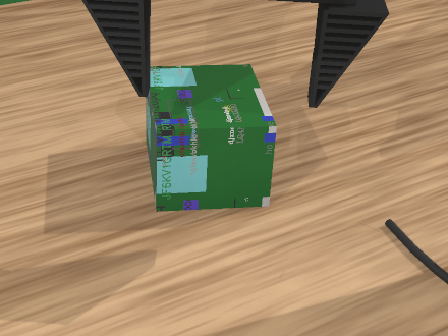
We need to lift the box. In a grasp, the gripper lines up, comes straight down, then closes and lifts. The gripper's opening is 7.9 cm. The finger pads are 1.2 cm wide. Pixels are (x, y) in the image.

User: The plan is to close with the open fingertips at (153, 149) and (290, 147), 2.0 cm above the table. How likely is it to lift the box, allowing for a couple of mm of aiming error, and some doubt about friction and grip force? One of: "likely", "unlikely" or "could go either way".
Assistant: could go either way
